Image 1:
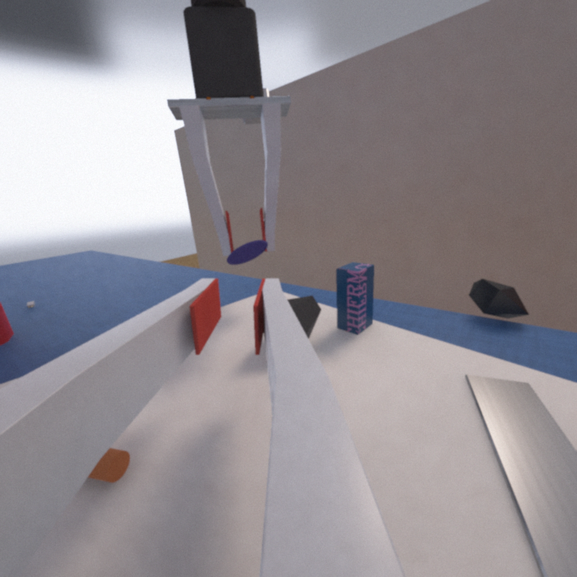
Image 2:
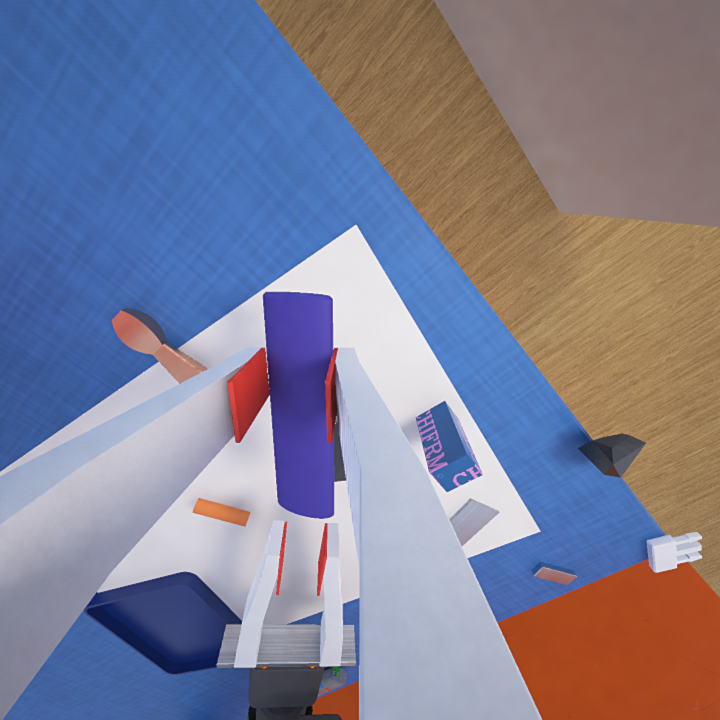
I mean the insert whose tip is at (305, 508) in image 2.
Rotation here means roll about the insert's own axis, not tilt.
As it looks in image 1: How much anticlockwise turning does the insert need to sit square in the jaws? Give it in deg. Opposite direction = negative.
-20
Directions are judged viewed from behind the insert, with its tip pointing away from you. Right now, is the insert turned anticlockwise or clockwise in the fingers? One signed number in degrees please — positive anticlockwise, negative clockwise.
-20
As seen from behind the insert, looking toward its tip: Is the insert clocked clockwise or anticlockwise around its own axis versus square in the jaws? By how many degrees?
20° clockwise
